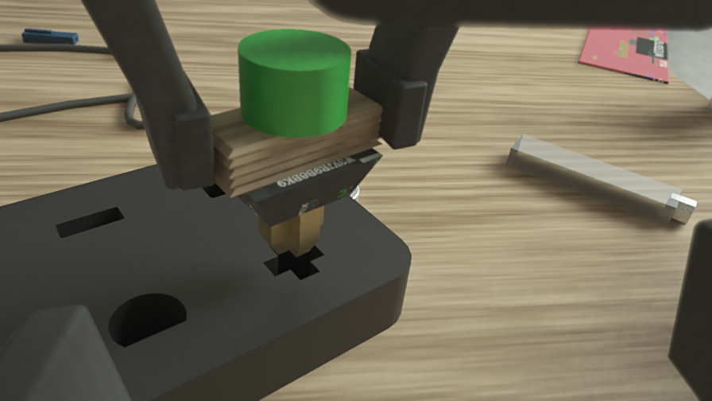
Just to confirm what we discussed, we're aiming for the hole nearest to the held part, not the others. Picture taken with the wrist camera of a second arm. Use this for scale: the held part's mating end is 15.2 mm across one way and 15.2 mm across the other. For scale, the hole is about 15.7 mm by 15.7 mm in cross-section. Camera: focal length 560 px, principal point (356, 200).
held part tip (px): (291, 243)
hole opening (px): (294, 258)
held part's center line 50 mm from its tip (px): (295, 51)
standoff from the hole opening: 9.1 mm
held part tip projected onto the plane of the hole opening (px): (290, 269)
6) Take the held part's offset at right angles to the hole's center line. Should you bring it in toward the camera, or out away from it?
Out away from it
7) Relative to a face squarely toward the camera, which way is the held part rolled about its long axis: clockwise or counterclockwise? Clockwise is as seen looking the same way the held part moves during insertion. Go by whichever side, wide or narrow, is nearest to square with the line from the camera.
counterclockwise
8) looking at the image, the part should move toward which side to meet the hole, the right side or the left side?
the right side
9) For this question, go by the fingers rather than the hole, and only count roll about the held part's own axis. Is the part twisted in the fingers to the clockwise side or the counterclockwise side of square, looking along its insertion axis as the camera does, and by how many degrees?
the counterclockwise side, 12 degrees
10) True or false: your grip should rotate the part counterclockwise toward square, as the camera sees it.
False
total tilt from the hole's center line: 0°
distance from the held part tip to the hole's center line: 4.3 mm
